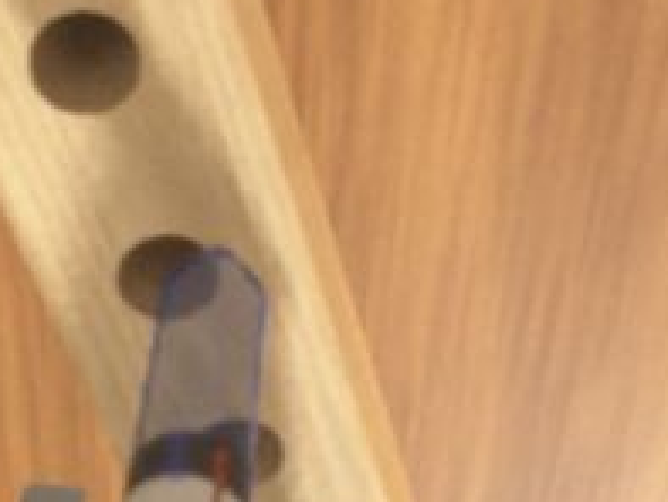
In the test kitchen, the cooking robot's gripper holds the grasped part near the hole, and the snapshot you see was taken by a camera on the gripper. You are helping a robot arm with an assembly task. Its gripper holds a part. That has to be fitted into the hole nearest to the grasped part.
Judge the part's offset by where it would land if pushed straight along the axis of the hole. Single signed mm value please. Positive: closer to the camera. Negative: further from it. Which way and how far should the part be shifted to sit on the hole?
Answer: -4.5
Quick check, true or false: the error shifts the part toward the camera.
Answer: True
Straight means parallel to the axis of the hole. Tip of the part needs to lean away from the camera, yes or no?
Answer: No
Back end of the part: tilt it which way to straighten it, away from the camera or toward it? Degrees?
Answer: Away from the camera, 4°
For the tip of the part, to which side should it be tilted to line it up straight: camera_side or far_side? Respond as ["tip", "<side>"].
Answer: ["tip", "camera_side"]
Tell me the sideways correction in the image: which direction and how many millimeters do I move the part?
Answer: Left, 6.1 mm
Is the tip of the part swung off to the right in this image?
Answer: Yes.
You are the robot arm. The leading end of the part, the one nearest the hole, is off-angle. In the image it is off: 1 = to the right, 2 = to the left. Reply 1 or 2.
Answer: 1
